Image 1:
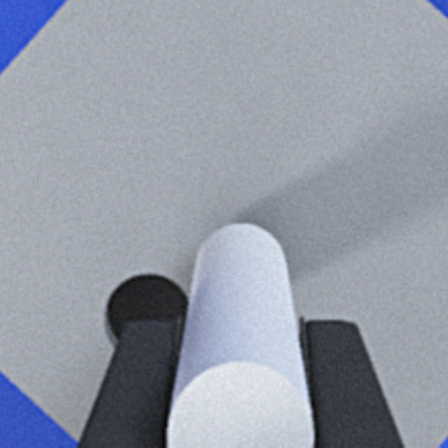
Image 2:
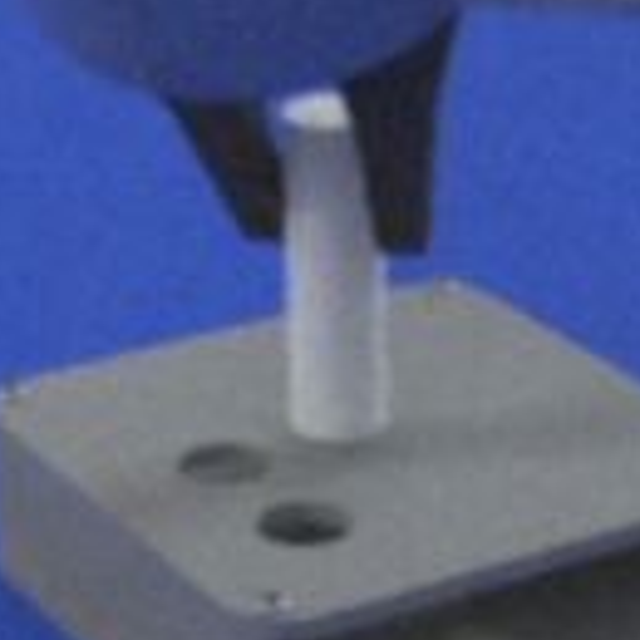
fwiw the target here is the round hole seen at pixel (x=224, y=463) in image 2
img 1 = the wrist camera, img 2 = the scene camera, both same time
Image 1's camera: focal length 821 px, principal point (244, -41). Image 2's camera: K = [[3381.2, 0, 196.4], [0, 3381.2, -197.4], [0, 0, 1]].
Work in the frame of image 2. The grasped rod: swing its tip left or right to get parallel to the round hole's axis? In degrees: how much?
0 degrees
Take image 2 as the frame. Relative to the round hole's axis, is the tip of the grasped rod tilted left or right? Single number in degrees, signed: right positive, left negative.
0
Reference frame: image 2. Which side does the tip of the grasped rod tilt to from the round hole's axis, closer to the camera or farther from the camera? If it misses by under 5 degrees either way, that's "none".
none
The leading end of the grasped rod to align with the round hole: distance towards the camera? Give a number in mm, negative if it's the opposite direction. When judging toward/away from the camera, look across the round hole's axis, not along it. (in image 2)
4.1
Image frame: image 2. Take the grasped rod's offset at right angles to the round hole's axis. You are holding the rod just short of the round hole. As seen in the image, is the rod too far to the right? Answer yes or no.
Yes
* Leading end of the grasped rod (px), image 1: (240, 269)
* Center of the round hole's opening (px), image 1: (148, 318)
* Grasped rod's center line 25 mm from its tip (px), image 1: (240, 332)
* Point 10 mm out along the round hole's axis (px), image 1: (141, 343)
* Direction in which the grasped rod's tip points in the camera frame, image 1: [0.00, 0.04, 1.00]
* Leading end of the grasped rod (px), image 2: (338, 420)
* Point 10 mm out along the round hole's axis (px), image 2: (222, 403)
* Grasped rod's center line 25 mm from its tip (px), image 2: (335, 269)
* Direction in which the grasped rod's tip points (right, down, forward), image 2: [0.03, 0.97, 0.24]
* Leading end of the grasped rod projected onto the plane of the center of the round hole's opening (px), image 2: (339, 449)
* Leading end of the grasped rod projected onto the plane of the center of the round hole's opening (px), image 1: (240, 259)
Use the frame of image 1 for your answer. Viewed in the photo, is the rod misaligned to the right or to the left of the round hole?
Right
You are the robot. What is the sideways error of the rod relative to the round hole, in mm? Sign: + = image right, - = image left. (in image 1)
+13.9 mm
